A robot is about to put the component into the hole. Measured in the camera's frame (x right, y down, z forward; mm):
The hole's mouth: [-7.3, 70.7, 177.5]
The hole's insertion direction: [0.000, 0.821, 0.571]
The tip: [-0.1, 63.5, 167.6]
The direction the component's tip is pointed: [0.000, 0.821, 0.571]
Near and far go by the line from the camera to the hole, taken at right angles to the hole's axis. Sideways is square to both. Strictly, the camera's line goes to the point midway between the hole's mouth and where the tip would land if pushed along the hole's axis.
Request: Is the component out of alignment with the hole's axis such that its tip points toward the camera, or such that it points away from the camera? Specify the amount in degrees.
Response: 0 deg

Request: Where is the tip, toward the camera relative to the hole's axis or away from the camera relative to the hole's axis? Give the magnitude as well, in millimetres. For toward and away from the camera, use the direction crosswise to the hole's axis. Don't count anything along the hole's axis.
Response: Toward, 4.3 mm

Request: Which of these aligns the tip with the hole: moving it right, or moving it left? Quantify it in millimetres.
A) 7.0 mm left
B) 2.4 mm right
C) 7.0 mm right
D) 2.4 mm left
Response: A
